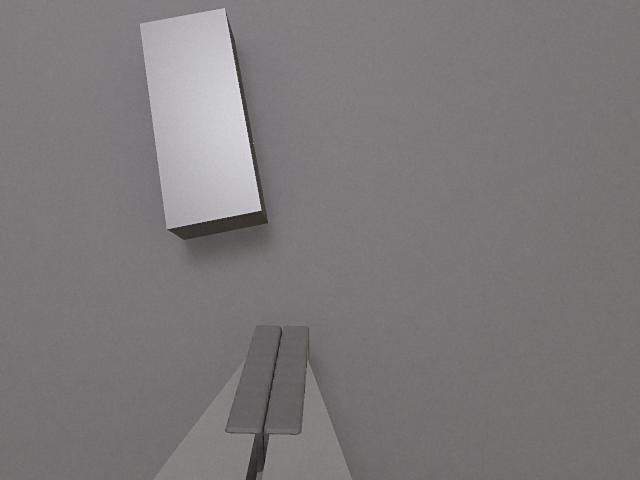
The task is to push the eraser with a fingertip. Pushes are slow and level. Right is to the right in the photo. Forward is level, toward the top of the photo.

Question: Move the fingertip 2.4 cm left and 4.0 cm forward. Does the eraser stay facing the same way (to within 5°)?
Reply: No

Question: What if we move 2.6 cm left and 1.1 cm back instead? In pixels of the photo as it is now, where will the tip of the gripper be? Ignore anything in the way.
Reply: (169, 388)

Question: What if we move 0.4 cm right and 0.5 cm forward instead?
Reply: (299, 322)
